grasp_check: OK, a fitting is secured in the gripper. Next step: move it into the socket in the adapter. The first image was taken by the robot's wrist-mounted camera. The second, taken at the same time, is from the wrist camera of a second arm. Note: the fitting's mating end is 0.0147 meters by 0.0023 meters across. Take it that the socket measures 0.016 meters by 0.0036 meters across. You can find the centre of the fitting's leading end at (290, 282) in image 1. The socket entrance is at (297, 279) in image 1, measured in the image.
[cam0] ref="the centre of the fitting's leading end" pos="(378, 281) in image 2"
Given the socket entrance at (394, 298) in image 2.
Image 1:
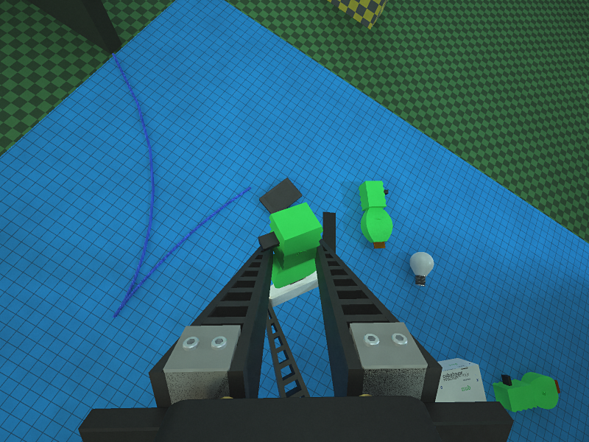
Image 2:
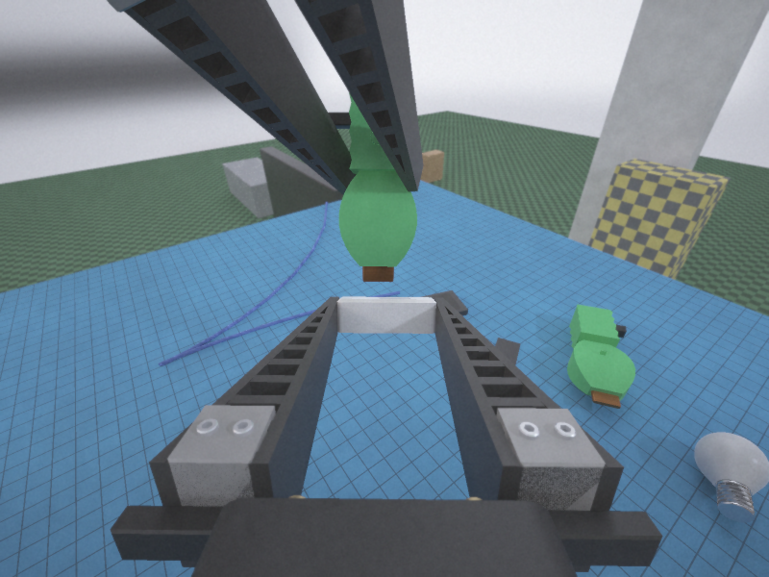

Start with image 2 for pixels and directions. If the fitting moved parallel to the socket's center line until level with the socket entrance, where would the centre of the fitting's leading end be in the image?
(378, 298)
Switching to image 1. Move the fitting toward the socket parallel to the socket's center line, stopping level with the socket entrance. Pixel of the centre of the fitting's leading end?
(291, 287)
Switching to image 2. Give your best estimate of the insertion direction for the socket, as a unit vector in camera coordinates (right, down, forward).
[-0.01, 1.00, 0.09]
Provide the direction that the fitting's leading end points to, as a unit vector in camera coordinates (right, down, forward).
[-0.01, 0.98, 0.20]
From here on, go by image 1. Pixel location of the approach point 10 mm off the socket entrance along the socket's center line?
(297, 273)
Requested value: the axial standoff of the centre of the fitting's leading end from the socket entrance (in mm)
8.3
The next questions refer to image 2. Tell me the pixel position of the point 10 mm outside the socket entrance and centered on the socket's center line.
(394, 277)
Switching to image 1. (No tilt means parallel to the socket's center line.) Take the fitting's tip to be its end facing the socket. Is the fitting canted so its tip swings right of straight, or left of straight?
Left
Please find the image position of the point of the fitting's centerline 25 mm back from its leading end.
(292, 267)
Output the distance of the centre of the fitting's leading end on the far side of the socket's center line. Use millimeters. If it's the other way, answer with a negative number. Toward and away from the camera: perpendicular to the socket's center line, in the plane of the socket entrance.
-7.0
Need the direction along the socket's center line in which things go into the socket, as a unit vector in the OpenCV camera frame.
[0.01, 0.67, 0.74]
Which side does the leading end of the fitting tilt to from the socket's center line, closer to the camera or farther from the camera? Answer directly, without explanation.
farther
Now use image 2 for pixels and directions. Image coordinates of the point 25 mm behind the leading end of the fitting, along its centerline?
(378, 227)
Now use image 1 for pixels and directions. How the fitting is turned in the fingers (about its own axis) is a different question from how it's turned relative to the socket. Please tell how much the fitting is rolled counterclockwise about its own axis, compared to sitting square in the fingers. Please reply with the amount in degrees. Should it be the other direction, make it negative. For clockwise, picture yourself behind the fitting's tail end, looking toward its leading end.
25
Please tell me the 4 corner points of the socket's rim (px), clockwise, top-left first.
(287, 281), (304, 274), (306, 277), (289, 285)
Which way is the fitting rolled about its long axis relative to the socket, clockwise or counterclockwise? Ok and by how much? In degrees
0°
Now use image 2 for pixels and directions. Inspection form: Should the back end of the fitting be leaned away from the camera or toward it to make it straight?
The back end should be leaned 7° away from the camera.
